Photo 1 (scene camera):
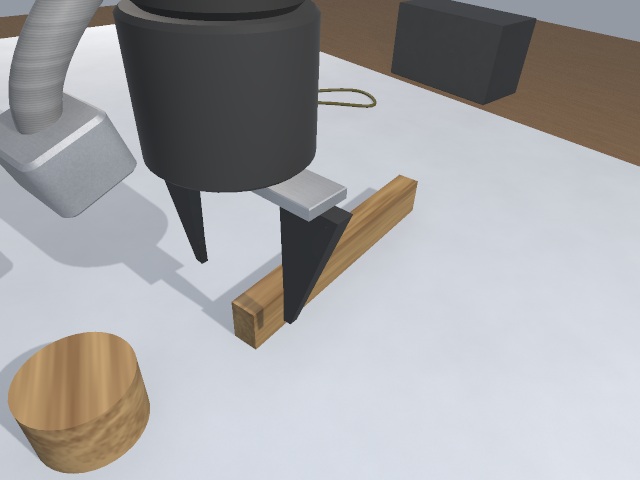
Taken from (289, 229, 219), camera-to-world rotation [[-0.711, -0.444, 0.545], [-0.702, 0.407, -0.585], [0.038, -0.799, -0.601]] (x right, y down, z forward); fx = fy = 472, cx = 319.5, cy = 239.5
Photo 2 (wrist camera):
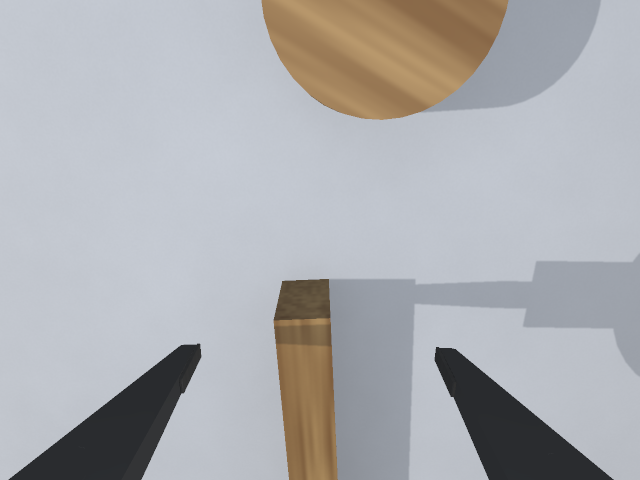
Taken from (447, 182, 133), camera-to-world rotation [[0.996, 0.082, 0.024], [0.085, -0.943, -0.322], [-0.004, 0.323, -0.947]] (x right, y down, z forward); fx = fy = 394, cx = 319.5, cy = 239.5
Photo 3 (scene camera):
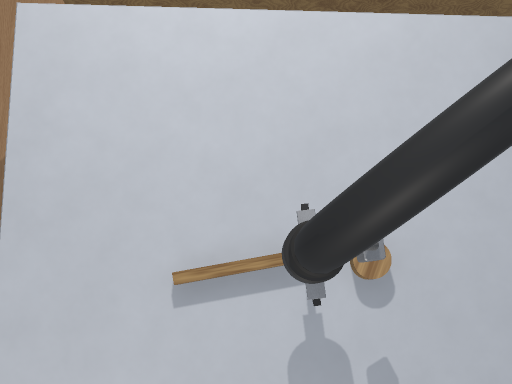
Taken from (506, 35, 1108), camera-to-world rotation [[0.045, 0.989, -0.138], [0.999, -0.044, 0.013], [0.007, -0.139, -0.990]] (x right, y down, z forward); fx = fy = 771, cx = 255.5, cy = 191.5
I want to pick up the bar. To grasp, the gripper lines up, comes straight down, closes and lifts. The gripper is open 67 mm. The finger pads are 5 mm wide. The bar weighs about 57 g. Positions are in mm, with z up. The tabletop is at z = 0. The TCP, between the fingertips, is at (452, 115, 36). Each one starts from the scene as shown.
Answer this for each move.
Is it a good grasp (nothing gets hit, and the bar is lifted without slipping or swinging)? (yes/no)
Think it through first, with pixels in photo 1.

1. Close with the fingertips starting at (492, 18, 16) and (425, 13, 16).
Open fingertips: (314, 221) and (388, 260)
Their height above the table: 16 mm
Way in: clear.
The fingers overlap it by 12 mm from their tips.
Width at the pads: 17 mm
Once gripped, the pads press on it head-on.
Weight: about 57 g
Center of mass: (340, 246), 9 mm horizontally from the middle of where it's gripped
The pads can hold that.
Answer: yes

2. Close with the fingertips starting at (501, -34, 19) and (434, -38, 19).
Open fingertips: (351, 190) and (422, 222)
Their height above the table: 19 mm
Way in: clear.
The fingers overlap it by 10 mm from their tips.
Width at the pads: 17 mm
Once gripped, the pads press on it head-on.
Weight: about 57 g
Center of mass: (340, 246), 62 mm horizontally from the middle of where it's gripped
The pads can hold that.
Answer: yes

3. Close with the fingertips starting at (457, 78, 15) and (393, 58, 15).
Open fingertips: (286, 282) and (383, 319)
Their height above the table: 15 mm
Way in: a finger hits the bar at (283, 267).
Answer: no

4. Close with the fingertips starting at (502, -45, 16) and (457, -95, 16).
Open fingertips: (359, 187) and (437, 187)
Their height above the table: 16 mm
Way in: clear.
The fingers overlap it by 12 mm from their tips.
They meet a corner or a slope.
That's too steep for friction to hold.
Answer: no

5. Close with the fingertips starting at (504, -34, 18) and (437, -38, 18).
Open fingertips: (348, 189) and (418, 221)
Their height above the table: 18 mm
Way in: clear.
The fingers overlap it by 10 mm from their tips.
Width at the pads: 17 mm
Once gripped, the pads press on it about 5° from head-on.
Weight: about 57 g
Center of mass: (340, 246), 61 mm horizontally from the middle of where it's gripped
The pads can hold that.
Answer: yes
